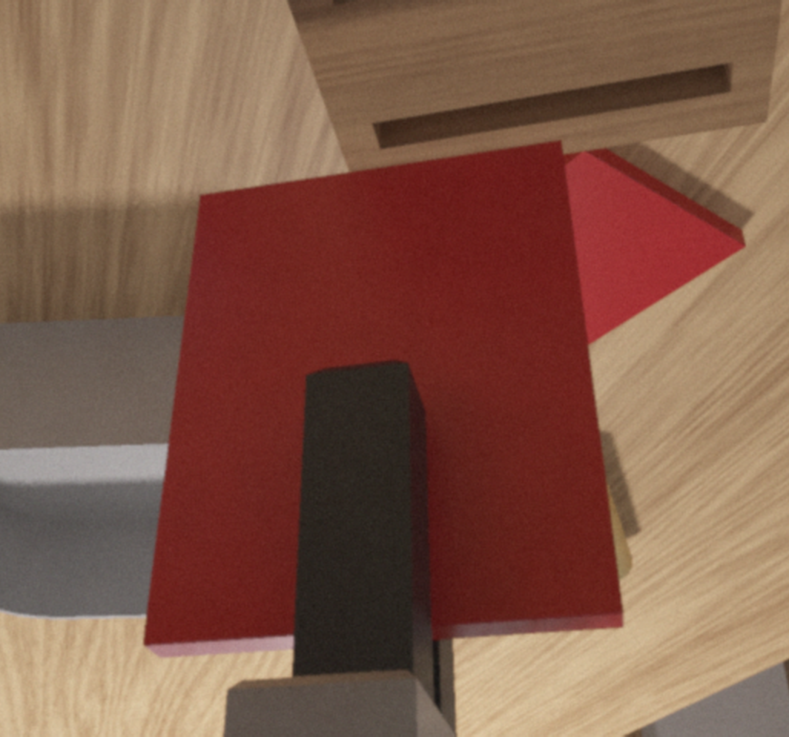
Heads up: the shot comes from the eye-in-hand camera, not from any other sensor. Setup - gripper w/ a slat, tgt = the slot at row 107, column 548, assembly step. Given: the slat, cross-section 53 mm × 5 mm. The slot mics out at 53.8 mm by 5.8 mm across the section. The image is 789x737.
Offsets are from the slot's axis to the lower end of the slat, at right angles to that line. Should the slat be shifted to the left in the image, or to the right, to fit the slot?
It should be shifted to the right.
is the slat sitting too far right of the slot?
no
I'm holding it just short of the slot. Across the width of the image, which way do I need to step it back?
To the right.
